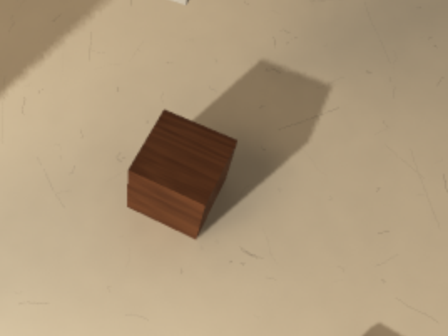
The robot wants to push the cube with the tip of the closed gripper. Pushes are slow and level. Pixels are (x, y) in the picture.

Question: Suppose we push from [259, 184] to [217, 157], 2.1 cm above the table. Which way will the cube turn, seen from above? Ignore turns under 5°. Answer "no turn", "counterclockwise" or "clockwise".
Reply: counterclockwise

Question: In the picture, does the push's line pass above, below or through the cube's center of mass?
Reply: Above it

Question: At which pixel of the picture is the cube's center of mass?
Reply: [180, 174]

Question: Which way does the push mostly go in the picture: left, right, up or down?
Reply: left
